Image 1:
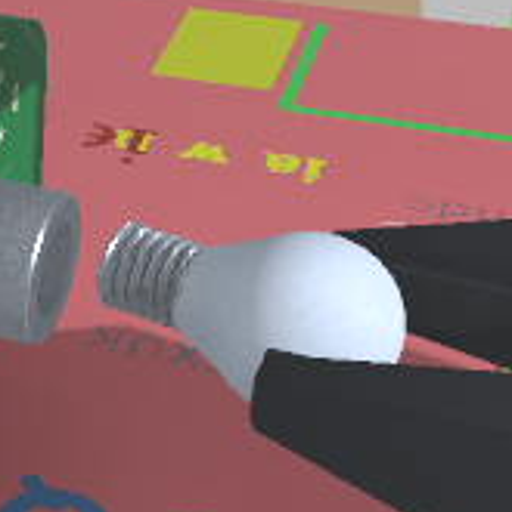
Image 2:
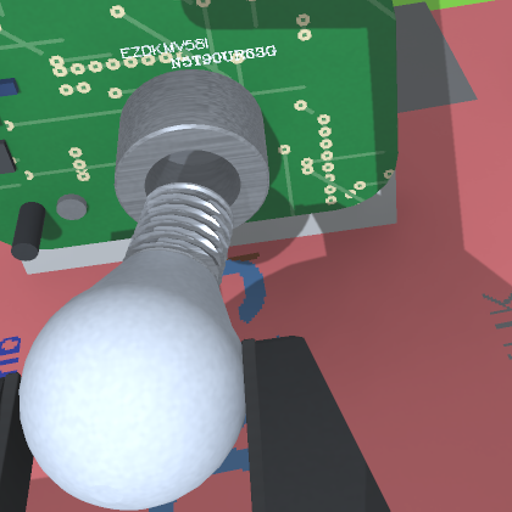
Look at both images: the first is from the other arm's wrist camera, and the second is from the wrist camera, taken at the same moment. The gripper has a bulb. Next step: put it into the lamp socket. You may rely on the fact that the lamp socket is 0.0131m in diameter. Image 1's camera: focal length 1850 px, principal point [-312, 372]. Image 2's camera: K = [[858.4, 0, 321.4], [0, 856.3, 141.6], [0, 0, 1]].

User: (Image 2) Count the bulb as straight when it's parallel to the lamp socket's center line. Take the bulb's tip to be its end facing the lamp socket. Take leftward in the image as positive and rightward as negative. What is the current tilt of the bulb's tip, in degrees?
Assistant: -12°
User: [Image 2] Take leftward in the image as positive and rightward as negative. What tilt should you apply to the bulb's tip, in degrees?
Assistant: 12°
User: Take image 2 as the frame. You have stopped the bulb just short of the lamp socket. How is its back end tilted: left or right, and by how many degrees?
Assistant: Left, 12°
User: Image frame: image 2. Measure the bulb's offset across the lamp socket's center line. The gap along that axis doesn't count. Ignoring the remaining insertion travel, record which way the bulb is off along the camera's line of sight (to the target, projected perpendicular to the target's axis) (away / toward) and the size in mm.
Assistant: Toward, 3 mm
